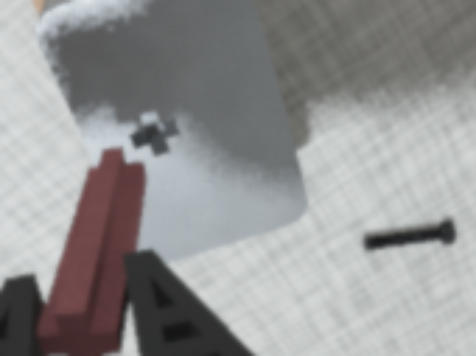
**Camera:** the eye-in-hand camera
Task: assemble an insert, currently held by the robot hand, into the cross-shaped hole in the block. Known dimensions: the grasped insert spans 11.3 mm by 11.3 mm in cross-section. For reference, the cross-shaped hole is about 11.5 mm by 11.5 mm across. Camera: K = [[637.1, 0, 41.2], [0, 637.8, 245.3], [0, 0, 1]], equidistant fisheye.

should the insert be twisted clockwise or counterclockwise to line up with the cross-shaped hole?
counterclockwise
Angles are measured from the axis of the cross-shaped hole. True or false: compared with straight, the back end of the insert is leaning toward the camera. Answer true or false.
true
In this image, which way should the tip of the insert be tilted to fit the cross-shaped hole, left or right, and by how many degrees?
Left, 8 degrees
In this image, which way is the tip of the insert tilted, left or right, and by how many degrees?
Right, 8 degrees
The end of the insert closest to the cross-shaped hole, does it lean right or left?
It leans right.
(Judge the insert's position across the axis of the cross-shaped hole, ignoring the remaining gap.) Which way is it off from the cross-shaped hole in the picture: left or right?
Left
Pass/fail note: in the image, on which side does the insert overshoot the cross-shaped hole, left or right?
Left
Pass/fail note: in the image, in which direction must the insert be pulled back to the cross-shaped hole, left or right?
Right
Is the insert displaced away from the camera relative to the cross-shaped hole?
No
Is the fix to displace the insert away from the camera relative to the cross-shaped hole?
Yes
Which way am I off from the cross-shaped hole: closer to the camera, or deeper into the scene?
Closer to the camera.
